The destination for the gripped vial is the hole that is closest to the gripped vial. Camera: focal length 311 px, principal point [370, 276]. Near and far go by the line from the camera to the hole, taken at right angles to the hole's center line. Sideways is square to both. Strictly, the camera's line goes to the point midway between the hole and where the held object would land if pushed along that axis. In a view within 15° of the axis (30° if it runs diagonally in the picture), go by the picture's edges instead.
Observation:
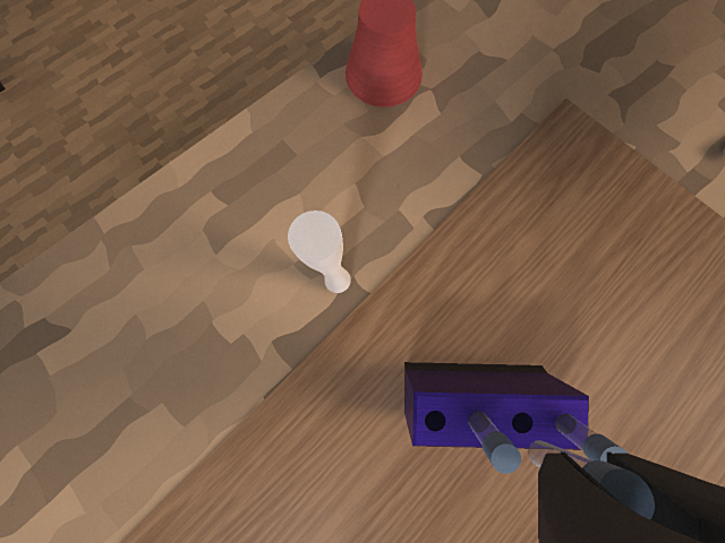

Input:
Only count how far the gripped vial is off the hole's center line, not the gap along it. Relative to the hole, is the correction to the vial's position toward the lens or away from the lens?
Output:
Away from the lens
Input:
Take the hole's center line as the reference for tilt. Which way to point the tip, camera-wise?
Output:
Toward the camera.
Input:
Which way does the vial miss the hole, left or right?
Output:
left
